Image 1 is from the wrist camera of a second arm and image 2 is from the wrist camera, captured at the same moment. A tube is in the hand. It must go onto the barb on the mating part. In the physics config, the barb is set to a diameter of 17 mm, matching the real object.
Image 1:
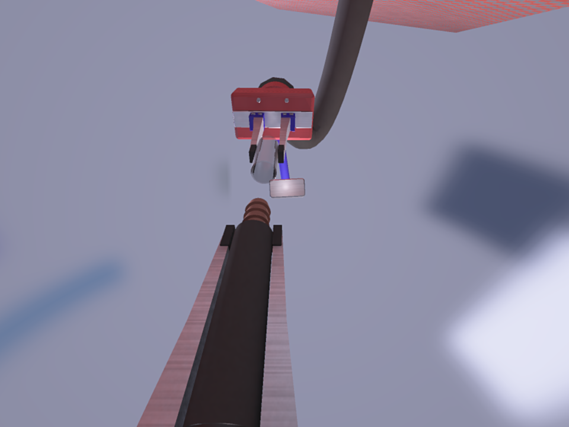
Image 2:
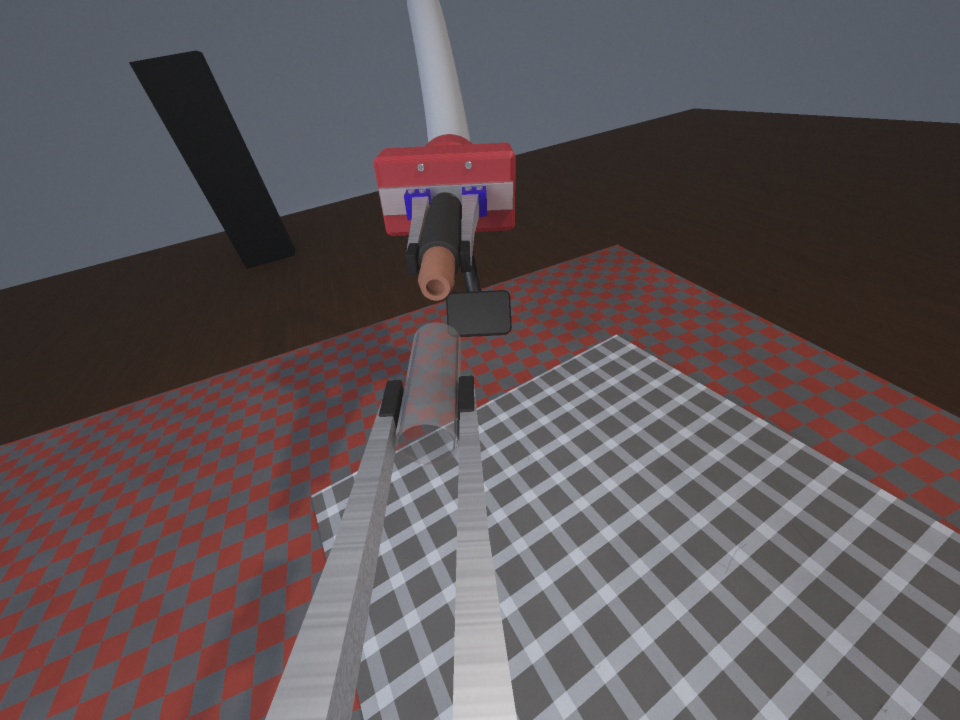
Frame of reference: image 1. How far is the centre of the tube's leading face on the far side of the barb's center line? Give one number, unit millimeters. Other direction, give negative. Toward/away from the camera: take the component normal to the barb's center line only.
-10.1

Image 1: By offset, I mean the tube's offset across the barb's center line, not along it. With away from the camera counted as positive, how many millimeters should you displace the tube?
10.1 mm
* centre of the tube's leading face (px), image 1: [263, 172]
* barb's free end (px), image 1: [258, 206]
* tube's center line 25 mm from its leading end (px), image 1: [266, 158]
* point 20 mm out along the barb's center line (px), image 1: [261, 190]
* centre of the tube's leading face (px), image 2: [437, 342]
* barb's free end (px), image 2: [435, 287]
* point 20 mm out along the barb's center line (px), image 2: [432, 310]
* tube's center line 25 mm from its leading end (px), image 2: [433, 381]
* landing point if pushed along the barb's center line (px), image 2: [441, 306]
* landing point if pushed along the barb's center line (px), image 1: [260, 193]
